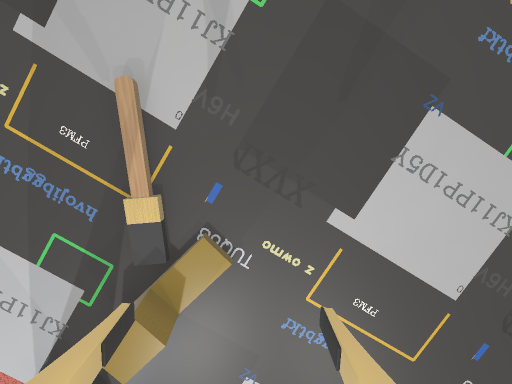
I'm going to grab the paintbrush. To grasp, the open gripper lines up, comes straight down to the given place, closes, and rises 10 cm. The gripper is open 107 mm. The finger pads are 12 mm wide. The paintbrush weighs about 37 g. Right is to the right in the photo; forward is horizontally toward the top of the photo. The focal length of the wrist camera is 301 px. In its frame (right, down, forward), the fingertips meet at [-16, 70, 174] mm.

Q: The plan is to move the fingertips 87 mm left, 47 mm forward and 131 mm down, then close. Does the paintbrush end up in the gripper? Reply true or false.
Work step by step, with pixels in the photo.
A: Open fingertips: [92, 192] and [203, 196]
Their height above the table: 21 mm
Way in: clear.
Between the pads: nothing. They close 8 mm short of it.
Answer: false

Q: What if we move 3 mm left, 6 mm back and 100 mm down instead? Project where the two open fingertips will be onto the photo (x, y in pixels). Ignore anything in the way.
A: [173, 256] and [291, 259]

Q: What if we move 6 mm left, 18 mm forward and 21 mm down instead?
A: [135, 266] and [303, 270]

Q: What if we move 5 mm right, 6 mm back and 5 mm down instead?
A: [146, 316] and [325, 320]

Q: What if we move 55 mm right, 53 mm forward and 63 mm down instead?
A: [235, 199] and [375, 204]

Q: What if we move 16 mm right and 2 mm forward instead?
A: [161, 307] and [346, 311]

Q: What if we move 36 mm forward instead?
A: [130, 252] and [321, 257]

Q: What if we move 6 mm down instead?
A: [138, 305] and [317, 309]

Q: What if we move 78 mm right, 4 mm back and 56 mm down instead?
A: [265, 274] and [403, 277]
